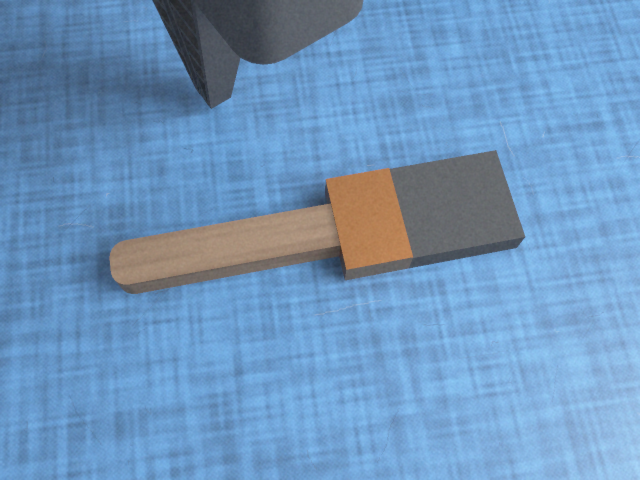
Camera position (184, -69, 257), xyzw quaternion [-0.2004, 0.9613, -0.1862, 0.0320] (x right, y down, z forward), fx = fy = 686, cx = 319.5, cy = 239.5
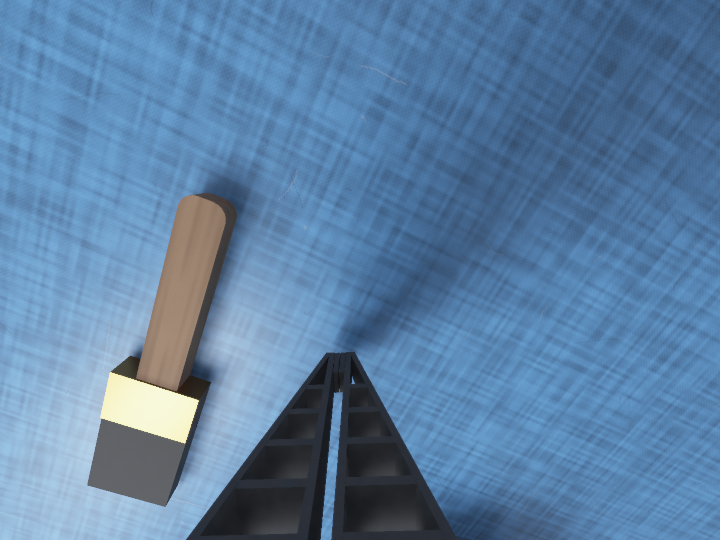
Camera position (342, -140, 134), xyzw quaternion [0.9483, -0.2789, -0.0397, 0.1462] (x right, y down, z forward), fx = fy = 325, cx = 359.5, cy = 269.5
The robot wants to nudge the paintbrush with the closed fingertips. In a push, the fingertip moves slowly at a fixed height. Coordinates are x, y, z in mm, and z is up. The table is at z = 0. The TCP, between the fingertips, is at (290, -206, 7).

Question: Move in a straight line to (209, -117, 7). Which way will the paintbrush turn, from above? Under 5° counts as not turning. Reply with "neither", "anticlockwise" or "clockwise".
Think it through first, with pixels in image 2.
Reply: The push goes from (340, 362) to (64, 298).
In image 2, it goes mostly left.
The center of mass is at (162, 383).
The push's line passes above the center of mass.
Pushing left, above the center of mass, turns it counterclockwise.
Answer: anticlockwise
